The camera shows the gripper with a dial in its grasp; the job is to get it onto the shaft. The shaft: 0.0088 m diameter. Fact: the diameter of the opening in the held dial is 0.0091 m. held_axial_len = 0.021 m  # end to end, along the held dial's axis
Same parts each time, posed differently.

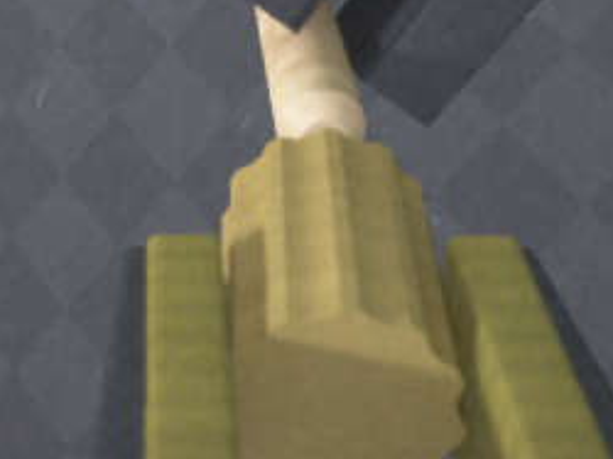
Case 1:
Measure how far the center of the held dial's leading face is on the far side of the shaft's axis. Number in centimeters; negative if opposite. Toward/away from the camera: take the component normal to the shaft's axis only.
-0.06
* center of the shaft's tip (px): (324, 141)

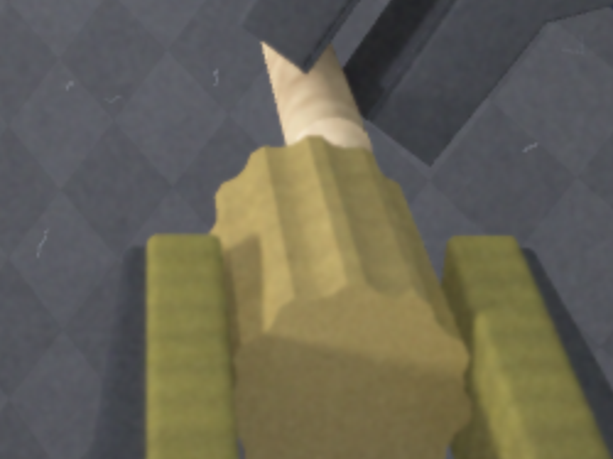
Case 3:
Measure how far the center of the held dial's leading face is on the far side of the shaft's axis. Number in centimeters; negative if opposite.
-0.63
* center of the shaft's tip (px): (334, 166)

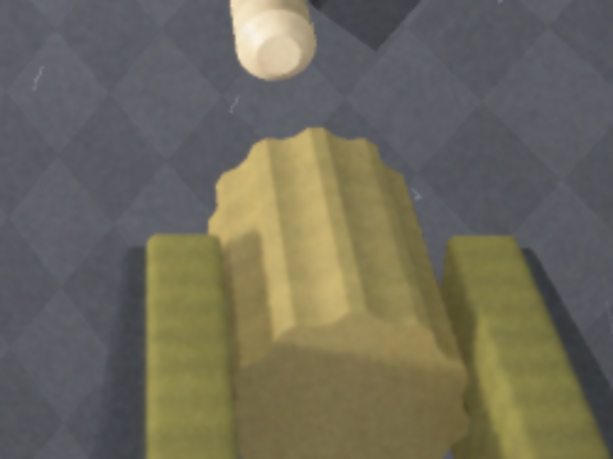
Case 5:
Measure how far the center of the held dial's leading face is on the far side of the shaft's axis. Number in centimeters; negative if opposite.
0.00
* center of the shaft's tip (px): (278, 55)

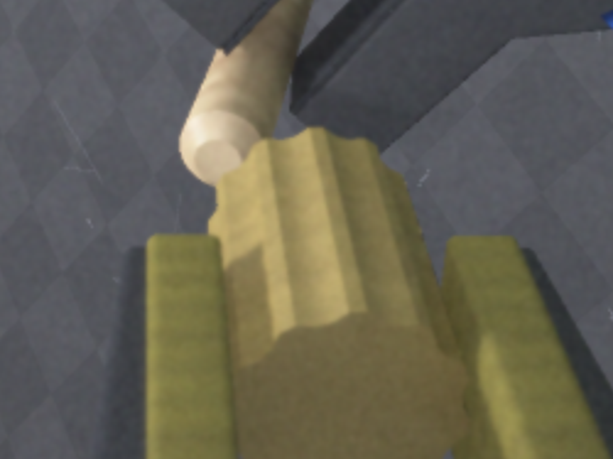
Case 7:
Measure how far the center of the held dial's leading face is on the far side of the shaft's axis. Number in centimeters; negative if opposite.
-0.58
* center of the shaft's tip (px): (218, 161)

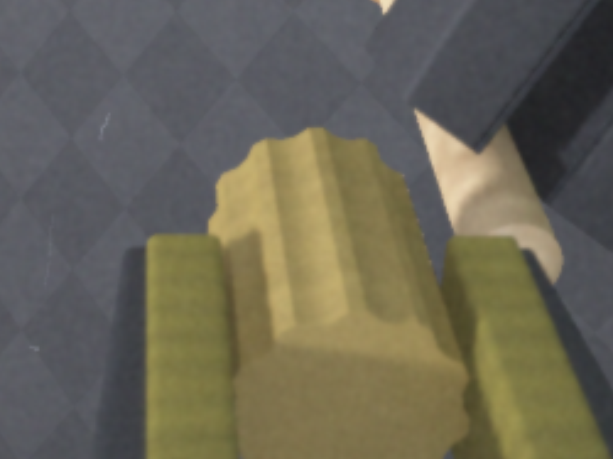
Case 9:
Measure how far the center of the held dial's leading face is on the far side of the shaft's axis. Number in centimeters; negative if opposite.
-1.27
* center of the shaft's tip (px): (521, 280)

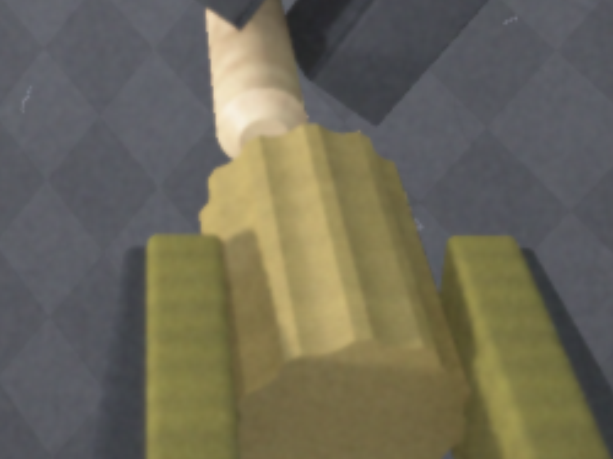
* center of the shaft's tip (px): (264, 140)

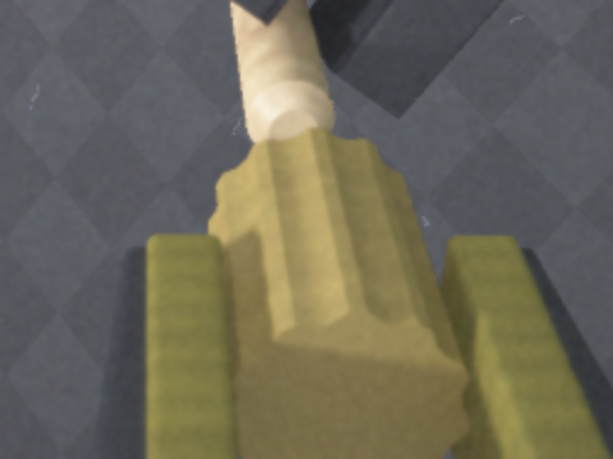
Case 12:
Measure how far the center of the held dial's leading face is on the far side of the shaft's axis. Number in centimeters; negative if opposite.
0.00
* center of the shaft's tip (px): (293, 131)

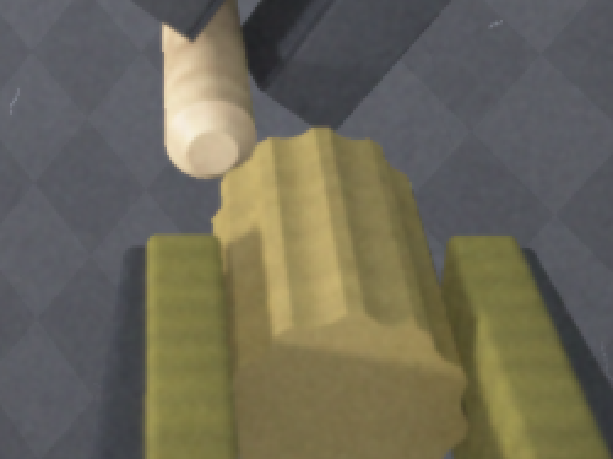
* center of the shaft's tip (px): (212, 152)
